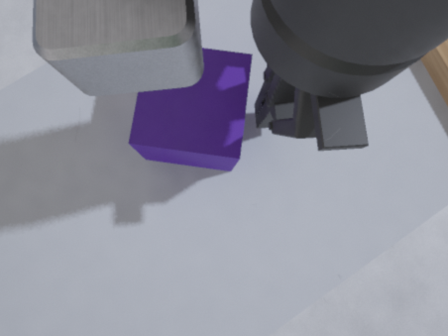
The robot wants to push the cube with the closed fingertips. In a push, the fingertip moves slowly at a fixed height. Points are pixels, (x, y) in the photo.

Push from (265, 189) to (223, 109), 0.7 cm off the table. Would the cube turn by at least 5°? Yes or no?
Yes
